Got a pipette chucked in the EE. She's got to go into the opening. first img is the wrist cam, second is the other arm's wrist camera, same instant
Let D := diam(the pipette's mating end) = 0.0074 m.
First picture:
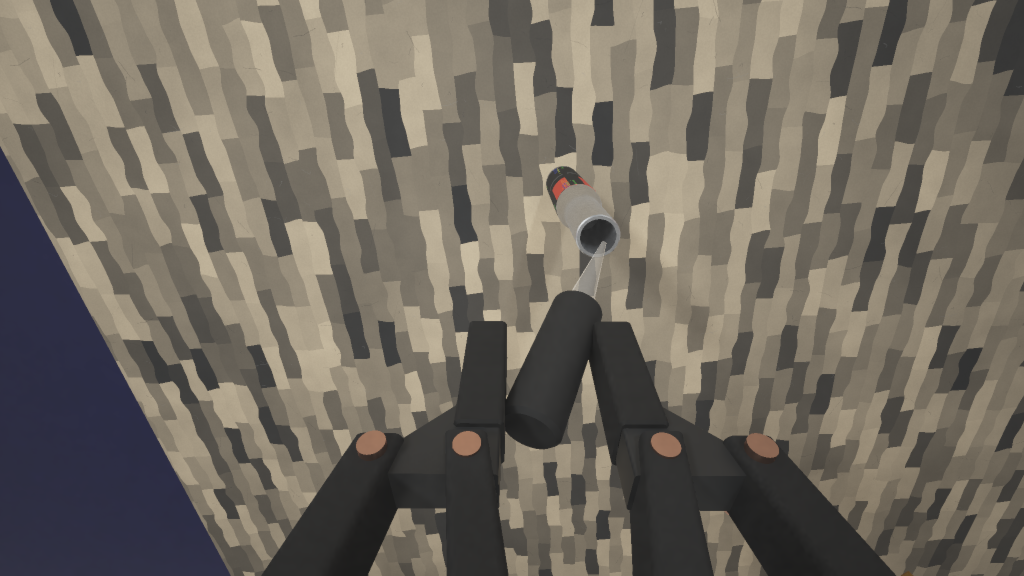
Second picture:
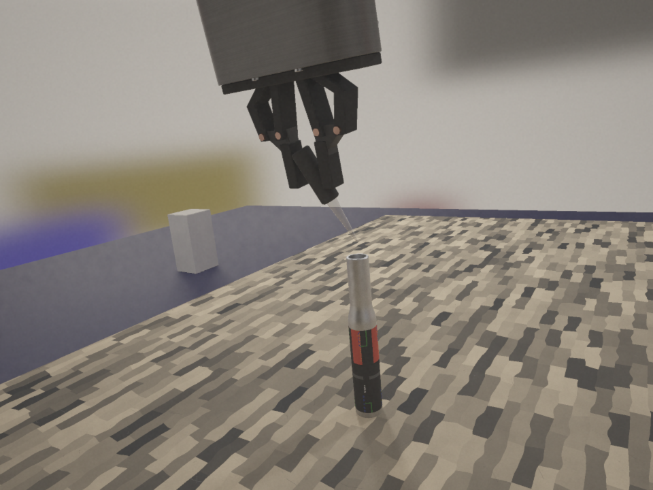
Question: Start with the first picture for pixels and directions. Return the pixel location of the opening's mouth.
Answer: [598, 236]
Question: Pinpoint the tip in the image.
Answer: [603, 243]
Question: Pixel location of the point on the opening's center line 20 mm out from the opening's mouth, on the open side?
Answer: [610, 256]
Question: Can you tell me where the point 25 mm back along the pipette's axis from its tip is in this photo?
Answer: [584, 292]
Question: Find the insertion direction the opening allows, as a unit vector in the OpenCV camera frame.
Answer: [0.01, -0.39, 0.92]
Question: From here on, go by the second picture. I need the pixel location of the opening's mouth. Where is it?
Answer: [357, 256]
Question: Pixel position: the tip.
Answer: [356, 240]
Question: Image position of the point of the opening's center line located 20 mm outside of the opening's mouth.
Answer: [355, 226]
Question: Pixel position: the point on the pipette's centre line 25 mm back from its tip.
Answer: [336, 208]
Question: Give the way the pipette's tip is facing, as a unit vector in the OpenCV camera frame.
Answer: [0.53, 0.82, 0.20]
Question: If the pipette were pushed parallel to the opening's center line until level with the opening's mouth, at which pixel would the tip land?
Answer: [357, 256]
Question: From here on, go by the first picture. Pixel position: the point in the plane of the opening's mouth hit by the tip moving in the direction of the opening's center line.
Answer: [597, 234]
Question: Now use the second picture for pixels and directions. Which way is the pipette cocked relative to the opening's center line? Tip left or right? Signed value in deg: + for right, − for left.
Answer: 27
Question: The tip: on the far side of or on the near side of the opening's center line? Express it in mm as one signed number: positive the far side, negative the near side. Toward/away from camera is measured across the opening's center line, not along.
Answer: 1.0
